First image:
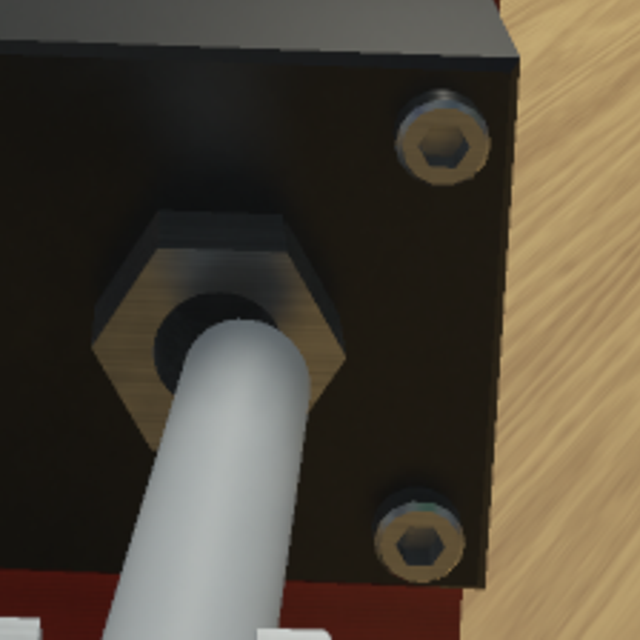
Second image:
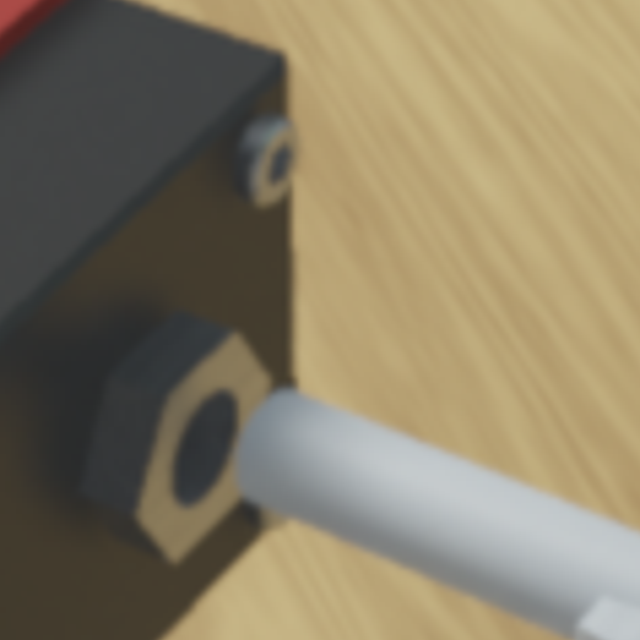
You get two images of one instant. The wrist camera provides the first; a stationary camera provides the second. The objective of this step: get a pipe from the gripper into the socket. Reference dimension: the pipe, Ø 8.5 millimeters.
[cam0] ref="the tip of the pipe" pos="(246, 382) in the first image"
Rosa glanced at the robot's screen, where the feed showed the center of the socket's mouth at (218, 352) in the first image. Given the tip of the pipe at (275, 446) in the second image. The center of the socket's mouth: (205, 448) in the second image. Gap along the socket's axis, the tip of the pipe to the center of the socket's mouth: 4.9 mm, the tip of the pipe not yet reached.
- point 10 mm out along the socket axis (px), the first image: (222, 446)
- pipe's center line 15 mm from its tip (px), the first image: (218, 508)
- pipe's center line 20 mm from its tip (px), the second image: (492, 539)
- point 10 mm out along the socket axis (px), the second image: (323, 495)
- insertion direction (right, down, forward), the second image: [-0.82, -0.31, 0.49]
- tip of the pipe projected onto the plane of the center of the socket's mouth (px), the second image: (217, 423)
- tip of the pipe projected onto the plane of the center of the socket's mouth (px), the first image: (243, 339)
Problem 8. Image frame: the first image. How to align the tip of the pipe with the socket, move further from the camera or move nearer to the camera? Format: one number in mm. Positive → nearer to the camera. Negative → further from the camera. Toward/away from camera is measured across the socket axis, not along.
-1
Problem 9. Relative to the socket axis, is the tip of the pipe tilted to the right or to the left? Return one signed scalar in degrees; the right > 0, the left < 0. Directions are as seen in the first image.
8
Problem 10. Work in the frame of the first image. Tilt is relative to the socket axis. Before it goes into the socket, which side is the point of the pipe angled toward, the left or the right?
It's angled toward the right.
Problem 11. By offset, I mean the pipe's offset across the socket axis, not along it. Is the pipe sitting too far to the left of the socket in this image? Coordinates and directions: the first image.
No
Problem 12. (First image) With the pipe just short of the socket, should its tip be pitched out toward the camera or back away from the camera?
Out toward the camera
